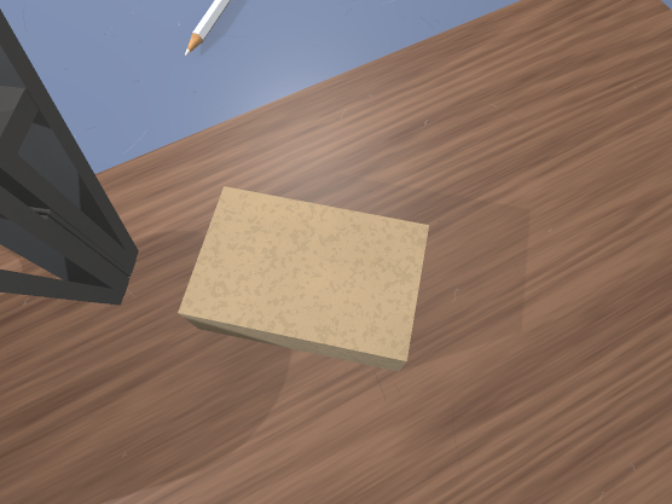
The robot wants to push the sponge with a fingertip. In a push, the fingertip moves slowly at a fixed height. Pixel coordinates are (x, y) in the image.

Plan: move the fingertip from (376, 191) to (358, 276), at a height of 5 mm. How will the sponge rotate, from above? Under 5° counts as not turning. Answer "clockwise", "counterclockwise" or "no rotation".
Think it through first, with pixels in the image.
In the image, it goes mostly down.
The center of mass is at (310, 278). Projected to the push's height, it's at (312, 284).
The push's line passes right of the center of mass.
Pushing down, right of the center of mass, turns it clockwise.
Answer: clockwise
